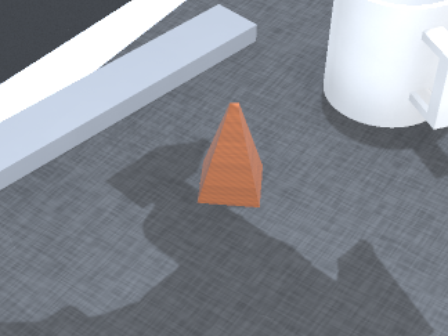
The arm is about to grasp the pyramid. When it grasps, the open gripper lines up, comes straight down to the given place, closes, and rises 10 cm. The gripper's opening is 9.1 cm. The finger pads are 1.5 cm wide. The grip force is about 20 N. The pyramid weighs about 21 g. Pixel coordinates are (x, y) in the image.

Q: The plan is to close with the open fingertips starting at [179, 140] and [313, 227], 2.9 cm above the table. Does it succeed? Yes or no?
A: No
